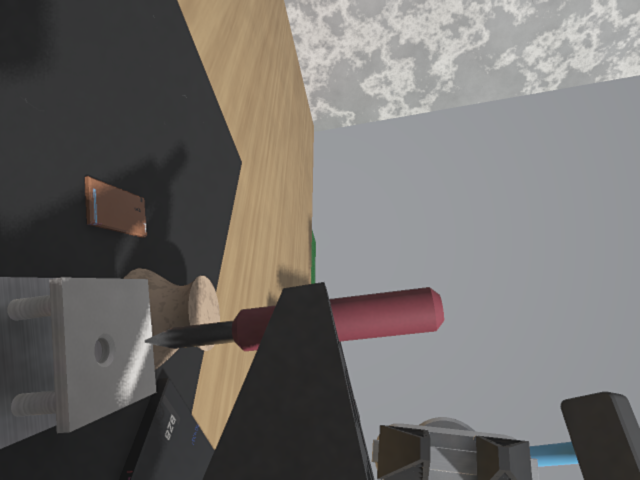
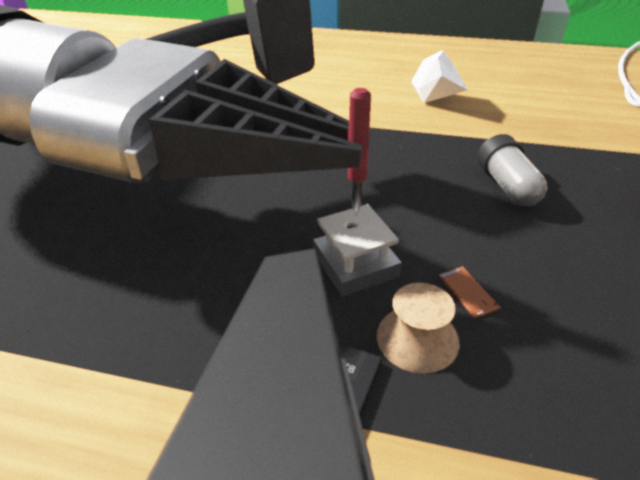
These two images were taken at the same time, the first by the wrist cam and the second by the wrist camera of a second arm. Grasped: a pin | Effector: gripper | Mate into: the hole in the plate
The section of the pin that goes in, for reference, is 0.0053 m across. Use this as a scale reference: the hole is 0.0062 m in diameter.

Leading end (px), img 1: x=145, y=341
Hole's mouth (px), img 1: x=105, y=350
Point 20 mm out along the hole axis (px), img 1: x=181, y=341
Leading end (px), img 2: x=356, y=215
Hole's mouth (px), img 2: x=351, y=225
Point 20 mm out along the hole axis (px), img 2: x=352, y=196
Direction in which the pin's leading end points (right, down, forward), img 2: [0.02, 0.75, 0.66]
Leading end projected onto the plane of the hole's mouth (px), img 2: x=355, y=227
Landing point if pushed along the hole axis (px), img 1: x=113, y=345
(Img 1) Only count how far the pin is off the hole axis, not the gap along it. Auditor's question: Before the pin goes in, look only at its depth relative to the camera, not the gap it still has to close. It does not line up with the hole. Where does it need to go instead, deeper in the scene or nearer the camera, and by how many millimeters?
Nearer the camera, 3.2 mm
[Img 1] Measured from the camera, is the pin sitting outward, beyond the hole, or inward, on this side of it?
Outward
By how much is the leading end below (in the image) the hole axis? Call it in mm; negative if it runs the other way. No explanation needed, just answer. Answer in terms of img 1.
-1.0
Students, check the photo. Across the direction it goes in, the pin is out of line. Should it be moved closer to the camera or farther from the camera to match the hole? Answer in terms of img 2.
Farther
